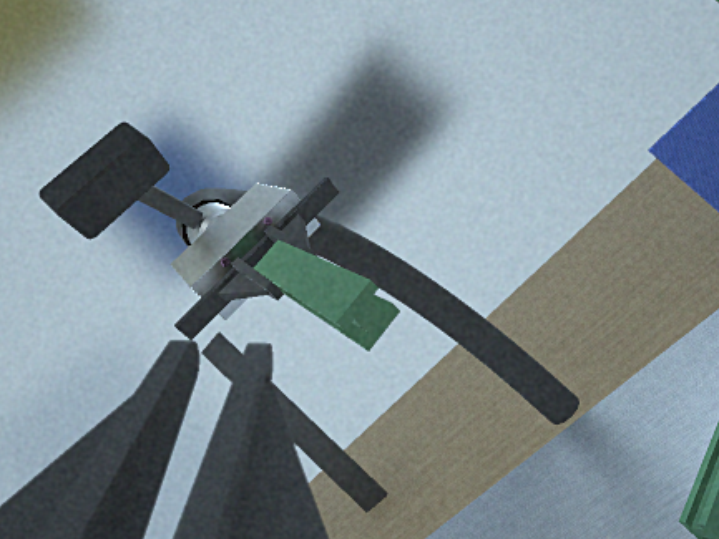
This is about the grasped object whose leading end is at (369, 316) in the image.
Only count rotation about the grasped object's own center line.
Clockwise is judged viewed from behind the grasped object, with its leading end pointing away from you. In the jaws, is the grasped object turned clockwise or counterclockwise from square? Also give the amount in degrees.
clockwise, 5°

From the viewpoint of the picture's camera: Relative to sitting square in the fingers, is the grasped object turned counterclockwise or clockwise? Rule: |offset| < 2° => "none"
counterclockwise
